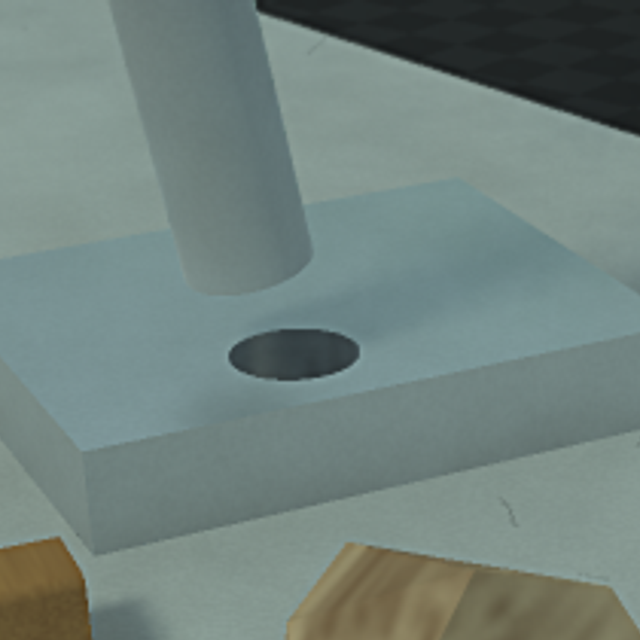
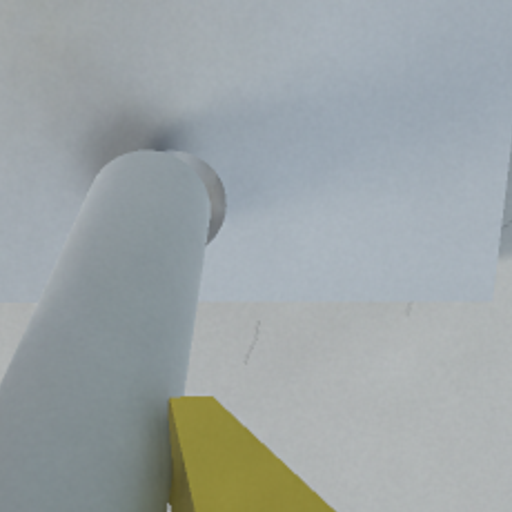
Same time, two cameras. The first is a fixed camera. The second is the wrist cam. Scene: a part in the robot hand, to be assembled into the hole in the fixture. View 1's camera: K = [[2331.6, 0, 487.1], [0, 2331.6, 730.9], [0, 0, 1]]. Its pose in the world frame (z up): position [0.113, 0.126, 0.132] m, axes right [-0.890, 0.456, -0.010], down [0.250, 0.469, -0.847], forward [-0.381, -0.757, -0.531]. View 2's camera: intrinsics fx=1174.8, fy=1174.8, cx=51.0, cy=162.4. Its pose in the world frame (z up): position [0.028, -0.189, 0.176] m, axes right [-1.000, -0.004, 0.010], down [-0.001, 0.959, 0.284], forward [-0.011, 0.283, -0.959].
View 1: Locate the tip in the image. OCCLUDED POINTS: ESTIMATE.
[248, 263]

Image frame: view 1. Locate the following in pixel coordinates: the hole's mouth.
[294, 353]

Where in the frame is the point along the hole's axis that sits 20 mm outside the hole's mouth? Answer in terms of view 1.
[285, 203]

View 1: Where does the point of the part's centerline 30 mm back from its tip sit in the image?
[190, 35]

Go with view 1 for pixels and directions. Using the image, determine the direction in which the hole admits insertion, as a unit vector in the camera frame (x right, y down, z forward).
[0.01, 0.85, 0.53]

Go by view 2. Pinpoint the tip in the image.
[148, 209]

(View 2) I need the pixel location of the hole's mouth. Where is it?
[168, 206]

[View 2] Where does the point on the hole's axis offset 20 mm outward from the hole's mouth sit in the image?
[184, 255]

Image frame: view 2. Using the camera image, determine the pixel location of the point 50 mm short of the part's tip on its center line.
[96, 384]

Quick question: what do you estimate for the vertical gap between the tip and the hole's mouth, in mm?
11.8 mm

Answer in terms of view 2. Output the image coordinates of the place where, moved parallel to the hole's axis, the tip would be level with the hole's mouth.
[141, 183]

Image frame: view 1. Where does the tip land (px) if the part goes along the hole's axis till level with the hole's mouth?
[254, 350]

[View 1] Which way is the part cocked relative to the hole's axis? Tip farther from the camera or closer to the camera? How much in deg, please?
farther, 5°

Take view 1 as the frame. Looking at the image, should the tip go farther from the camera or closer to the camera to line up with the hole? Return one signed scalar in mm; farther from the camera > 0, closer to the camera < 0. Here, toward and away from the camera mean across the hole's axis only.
-1.8

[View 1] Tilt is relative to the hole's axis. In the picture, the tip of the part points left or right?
right
